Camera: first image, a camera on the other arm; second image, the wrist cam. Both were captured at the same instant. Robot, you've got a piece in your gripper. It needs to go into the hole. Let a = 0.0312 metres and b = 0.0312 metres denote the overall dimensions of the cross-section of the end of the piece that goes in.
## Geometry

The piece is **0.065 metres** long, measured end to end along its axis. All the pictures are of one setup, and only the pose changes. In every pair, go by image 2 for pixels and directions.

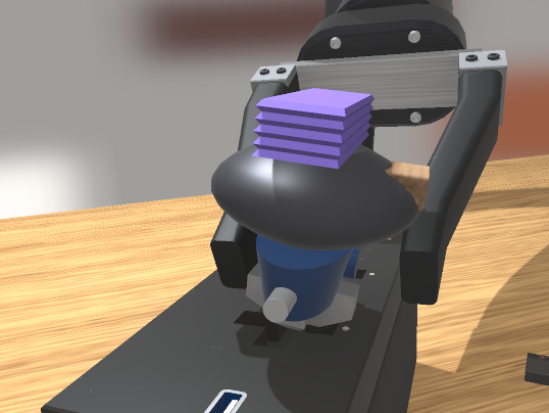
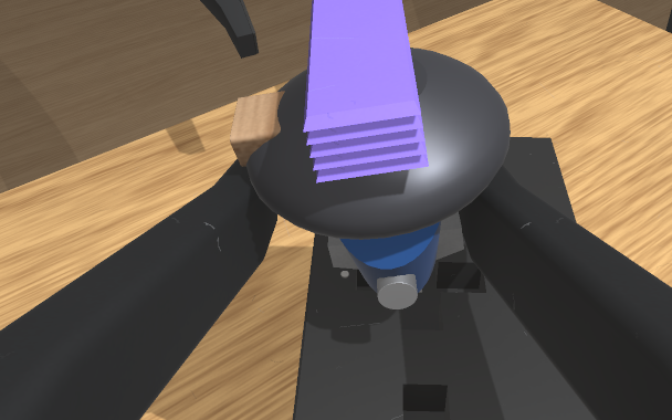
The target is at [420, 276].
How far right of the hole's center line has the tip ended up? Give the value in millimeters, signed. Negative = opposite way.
-5.0

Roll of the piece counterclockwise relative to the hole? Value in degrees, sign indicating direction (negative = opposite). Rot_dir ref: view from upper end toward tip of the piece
4

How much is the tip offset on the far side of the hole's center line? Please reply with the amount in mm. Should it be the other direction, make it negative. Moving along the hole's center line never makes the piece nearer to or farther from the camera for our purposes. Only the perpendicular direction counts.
2.0
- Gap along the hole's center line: 2.8 mm

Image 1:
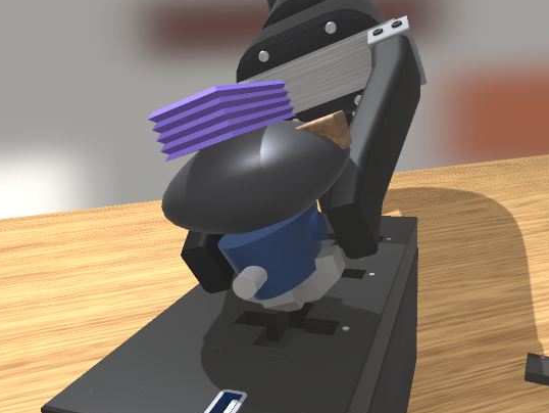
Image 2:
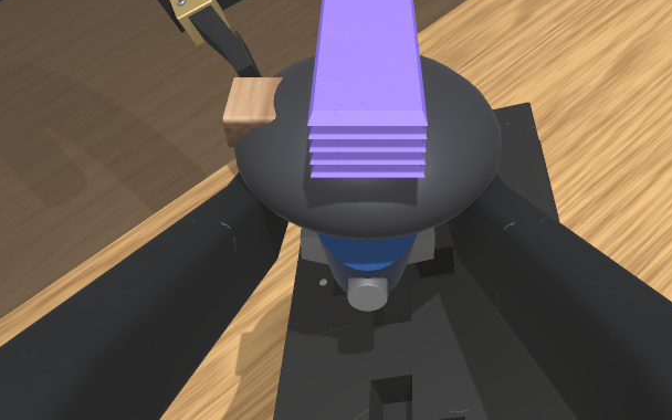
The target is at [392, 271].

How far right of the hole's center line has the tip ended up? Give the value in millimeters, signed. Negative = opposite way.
-4.7

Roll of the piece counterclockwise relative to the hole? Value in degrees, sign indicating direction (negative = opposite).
3
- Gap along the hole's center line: 6.9 mm

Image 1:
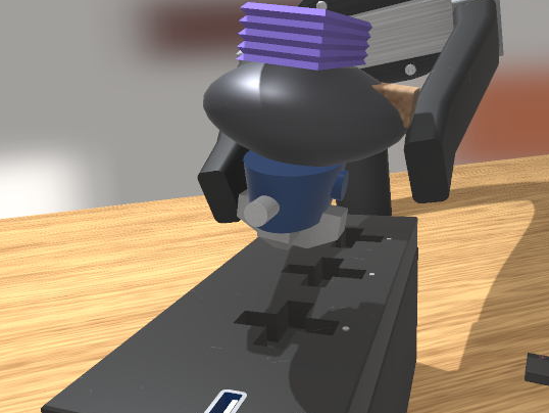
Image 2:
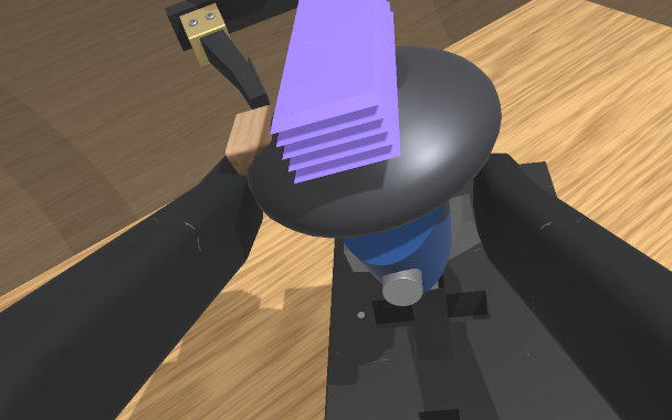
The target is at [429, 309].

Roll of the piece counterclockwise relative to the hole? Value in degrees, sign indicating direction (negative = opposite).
0

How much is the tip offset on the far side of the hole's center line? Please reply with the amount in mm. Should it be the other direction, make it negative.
-5.2
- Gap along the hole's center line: 24.3 mm

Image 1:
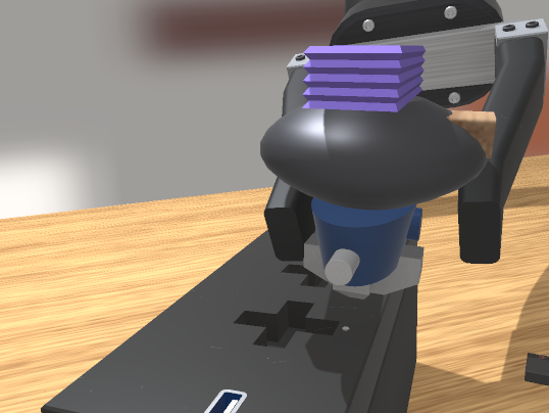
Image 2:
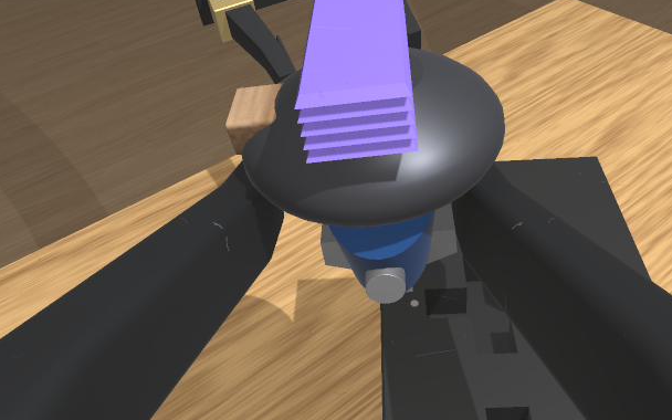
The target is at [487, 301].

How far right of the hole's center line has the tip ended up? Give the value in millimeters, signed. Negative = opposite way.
-23.3

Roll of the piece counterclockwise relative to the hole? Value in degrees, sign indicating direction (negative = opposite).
0
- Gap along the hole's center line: 13.8 mm

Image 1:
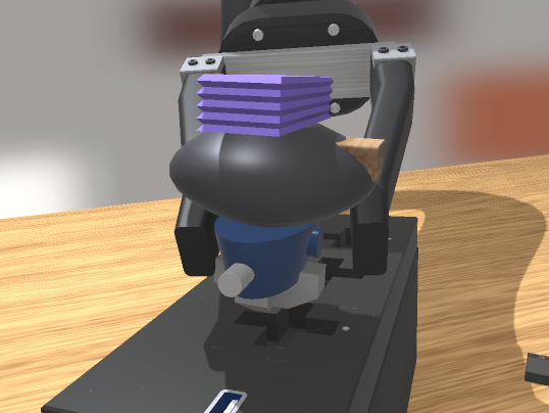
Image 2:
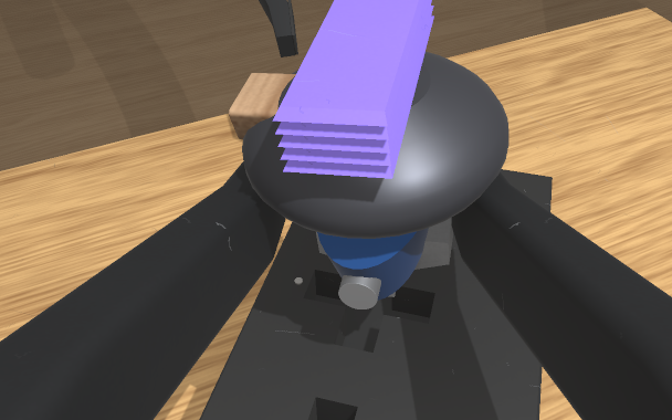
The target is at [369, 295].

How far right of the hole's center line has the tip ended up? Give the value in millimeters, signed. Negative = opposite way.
4.5

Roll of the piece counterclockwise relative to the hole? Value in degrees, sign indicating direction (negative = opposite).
3

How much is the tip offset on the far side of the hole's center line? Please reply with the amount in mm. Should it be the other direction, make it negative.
3.9
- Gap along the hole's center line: 8.2 mm

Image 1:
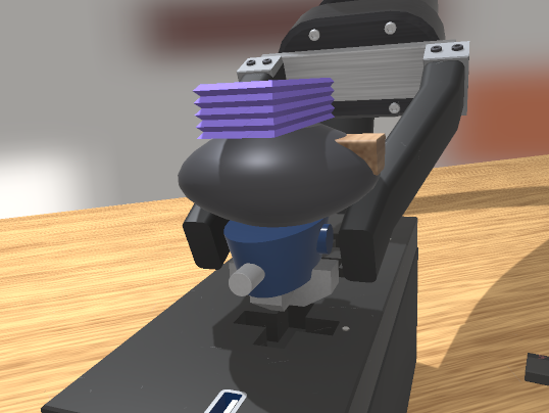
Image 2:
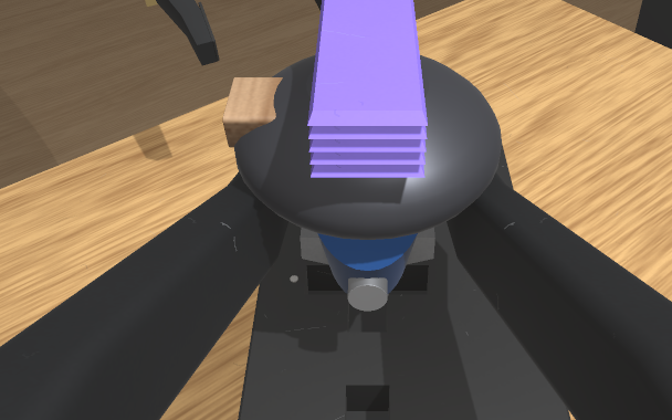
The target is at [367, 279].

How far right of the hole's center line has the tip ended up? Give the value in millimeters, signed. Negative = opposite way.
0.0

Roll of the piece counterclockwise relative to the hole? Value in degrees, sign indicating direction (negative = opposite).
0

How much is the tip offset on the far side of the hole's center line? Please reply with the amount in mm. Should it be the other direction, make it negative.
0.0
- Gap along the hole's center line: 6.8 mm
